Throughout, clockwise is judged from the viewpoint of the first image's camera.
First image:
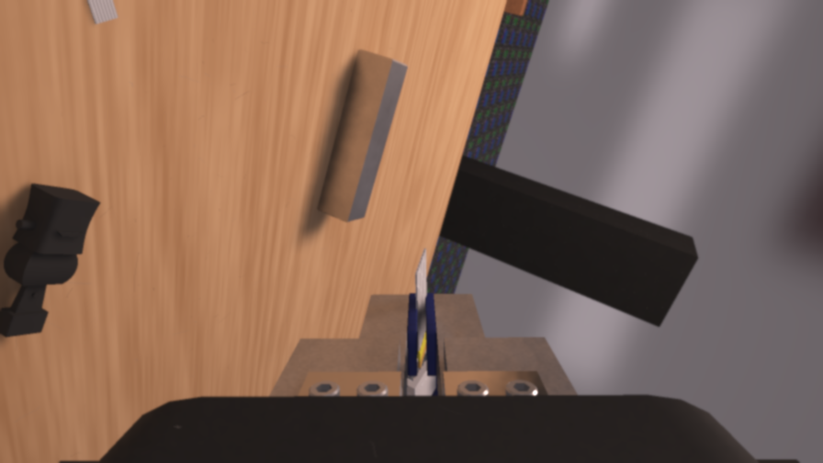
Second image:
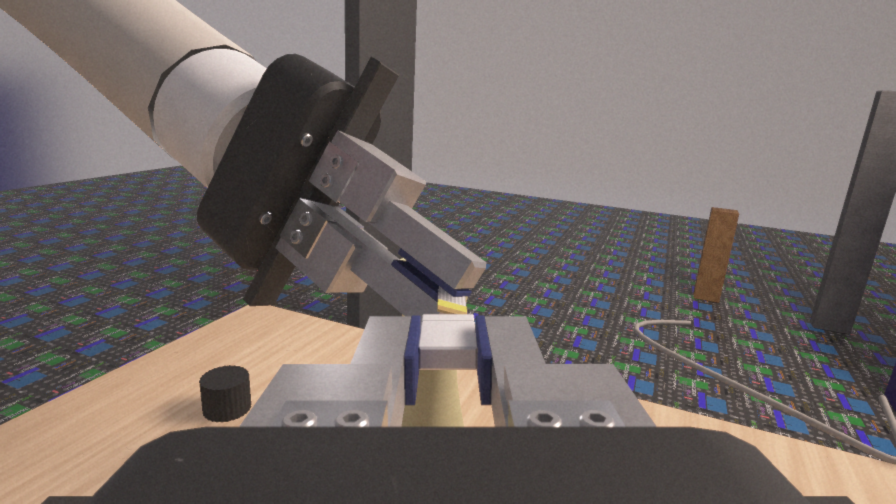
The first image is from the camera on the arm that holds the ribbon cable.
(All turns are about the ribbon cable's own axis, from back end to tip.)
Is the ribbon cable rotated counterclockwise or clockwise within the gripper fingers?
clockwise
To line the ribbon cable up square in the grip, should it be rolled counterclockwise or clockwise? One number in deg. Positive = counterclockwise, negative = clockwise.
+15
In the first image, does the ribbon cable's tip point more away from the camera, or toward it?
away
